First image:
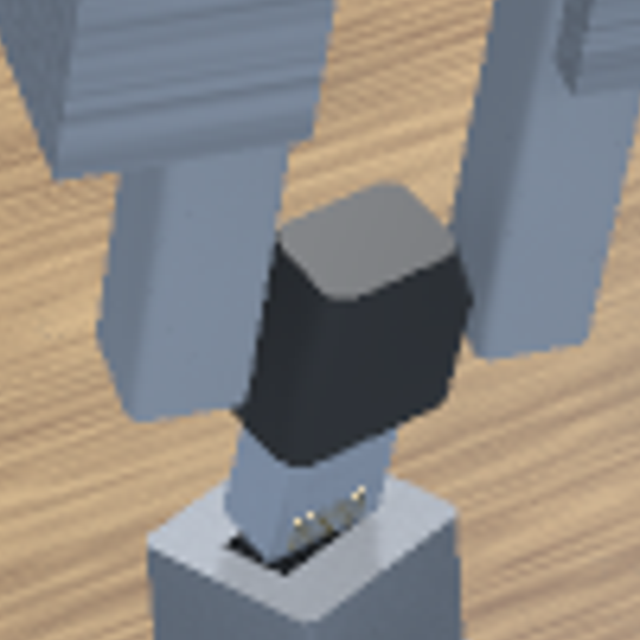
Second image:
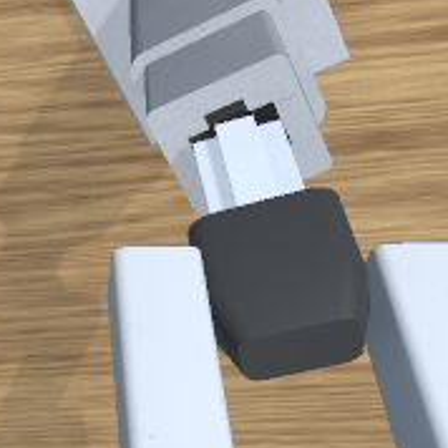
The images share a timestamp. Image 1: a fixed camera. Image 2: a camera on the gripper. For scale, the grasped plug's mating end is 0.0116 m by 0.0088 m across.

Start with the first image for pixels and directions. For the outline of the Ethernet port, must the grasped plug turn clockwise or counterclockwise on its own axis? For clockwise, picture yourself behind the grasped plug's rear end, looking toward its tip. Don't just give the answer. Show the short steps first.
Across its tip, its midline runs from (269, 476) to (330, 547)
Matched to the Ethernet port, that would run from (261, 481) to (337, 542)
So it's rolled about 11° clockwise
Answer: Counterclockwise

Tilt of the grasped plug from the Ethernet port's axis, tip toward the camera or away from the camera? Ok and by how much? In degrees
Away, 13 degrees

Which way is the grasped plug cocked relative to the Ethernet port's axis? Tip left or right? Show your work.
Tip at (299, 512)
30 mm back along its center line: (361, 262)
If it were straight, that would be at (280, 209)
The difference has a component of 76.9 px right
At about 12.3 px/mm, that's 76.9 / 12.3 = 6.3 mm
Its rear end leans asin(6.3 / 30) = 12° that way, so its tip points left
Answer: Left
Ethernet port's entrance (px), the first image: (301, 525)
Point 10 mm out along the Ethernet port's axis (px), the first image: (295, 427)
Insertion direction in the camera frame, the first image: [0.03, 0.91, 0.40]
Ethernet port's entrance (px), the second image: (239, 141)
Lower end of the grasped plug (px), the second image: (239, 147)
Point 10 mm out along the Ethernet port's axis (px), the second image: (247, 178)
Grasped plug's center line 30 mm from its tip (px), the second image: (294, 331)
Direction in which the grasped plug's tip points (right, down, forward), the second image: [-0.04, -0.76, 0.64]
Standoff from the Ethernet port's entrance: 1.5 mm
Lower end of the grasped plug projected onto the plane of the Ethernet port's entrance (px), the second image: (238, 141)
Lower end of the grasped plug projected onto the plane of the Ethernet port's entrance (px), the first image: (300, 526)
